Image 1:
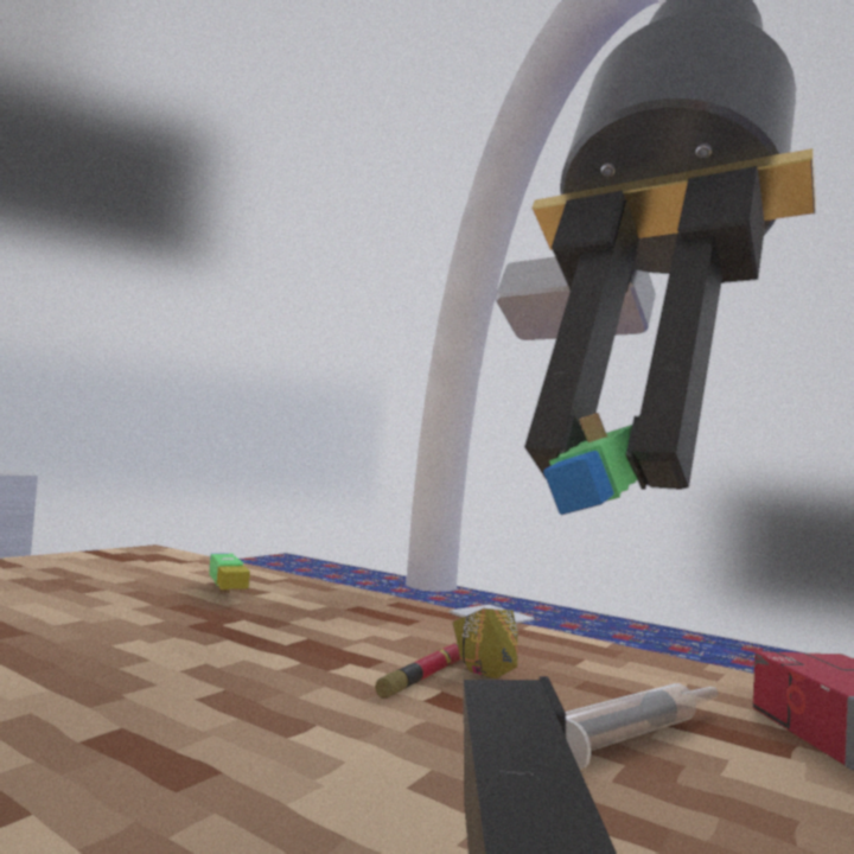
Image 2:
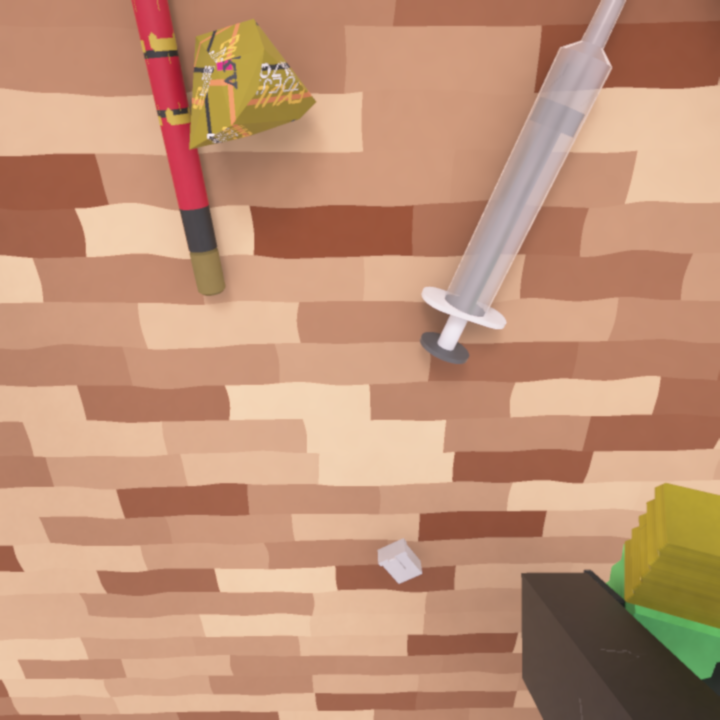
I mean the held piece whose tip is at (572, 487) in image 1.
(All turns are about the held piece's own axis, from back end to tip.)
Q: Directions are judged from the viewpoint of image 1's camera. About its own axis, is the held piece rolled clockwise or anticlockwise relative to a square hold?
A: anticlockwise
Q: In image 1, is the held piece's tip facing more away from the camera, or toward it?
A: toward
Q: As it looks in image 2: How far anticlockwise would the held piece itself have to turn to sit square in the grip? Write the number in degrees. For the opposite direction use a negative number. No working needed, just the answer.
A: 19
